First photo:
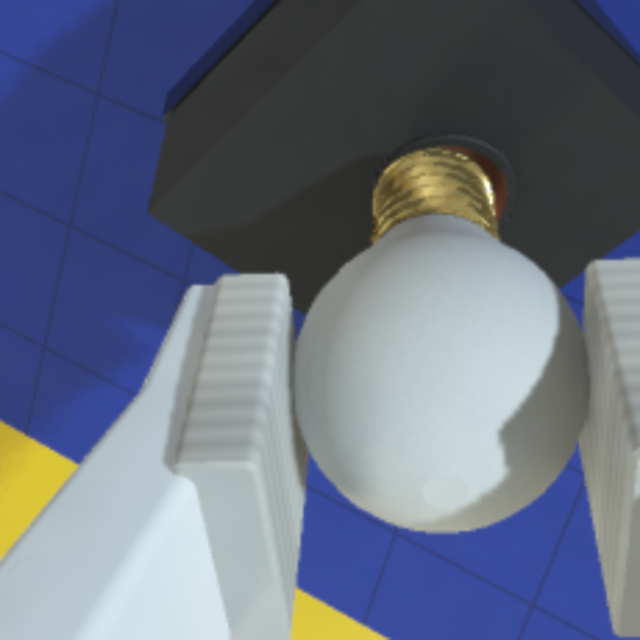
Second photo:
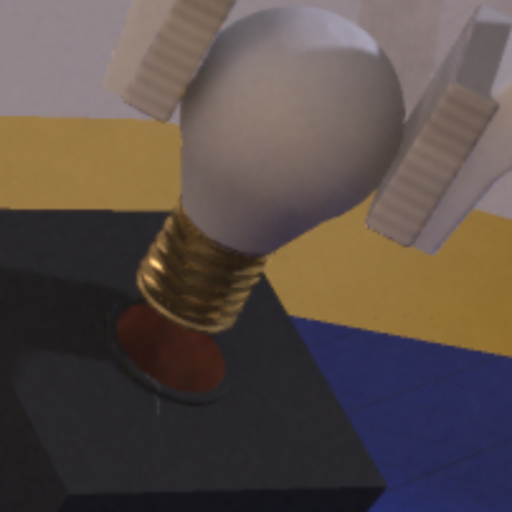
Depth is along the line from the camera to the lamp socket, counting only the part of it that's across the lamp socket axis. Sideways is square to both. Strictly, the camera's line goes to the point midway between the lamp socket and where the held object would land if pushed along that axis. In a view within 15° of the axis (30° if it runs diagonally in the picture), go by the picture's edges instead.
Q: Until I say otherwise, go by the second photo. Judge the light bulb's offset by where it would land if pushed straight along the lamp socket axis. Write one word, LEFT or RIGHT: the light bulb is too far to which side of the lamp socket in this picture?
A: LEFT
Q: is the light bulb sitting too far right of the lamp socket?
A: no
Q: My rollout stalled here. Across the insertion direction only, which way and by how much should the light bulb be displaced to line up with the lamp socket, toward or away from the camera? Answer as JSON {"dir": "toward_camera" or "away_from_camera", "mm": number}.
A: {"dir": "toward_camera", "mm": 4.4}
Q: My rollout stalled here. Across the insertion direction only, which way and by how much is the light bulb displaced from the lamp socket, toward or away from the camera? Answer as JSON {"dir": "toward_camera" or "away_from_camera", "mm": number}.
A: {"dir": "away_from_camera", "mm": 4.4}
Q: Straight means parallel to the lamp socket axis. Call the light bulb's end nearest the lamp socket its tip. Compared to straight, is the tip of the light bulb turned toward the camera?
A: Yes
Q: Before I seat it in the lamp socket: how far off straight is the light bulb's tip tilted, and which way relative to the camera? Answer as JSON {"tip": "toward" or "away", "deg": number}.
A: {"tip": "toward", "deg": 4}
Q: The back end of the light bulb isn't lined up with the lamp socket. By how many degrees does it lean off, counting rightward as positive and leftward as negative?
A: -4°
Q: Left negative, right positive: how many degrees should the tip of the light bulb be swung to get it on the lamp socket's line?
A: -4°
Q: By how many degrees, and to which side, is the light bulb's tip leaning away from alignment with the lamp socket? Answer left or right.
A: 4 degrees, right
